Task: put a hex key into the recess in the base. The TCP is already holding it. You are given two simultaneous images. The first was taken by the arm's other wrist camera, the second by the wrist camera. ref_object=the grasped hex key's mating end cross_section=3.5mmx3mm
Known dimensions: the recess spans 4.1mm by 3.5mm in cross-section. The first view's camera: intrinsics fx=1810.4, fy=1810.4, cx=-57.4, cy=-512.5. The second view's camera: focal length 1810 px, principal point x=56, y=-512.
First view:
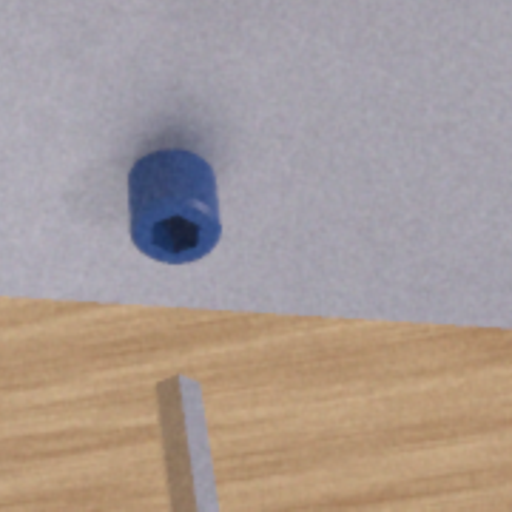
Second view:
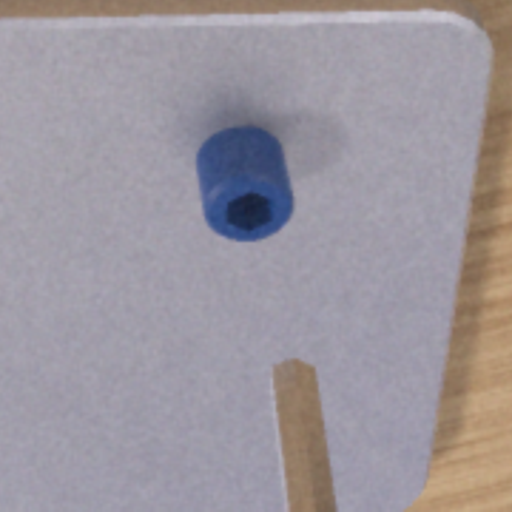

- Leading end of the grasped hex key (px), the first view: x=177, y=389
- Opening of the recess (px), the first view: x=175, y=234
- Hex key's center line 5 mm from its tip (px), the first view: x=185, y=454
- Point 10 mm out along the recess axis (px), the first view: x=184, y=345
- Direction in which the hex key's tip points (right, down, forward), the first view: [0.00, -0.41, 0.91]
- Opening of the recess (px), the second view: x=250, y=211
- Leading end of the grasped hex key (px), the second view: x=292, y=372
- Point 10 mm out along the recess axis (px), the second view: x=271, y=322
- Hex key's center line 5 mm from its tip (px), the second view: x=301, y=438
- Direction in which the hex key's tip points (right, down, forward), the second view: [0.00, -0.41, 0.91]
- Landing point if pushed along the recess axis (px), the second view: x=259, y=214
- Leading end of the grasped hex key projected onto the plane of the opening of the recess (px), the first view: x=165, y=230
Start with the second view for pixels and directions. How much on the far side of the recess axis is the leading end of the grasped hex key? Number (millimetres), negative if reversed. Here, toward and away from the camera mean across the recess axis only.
+0.5
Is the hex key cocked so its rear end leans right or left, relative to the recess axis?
Left
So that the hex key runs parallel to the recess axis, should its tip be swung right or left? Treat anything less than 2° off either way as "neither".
Left
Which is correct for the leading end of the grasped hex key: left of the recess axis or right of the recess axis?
Right
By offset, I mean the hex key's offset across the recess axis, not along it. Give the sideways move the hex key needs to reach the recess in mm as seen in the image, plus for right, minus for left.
-0.7 mm
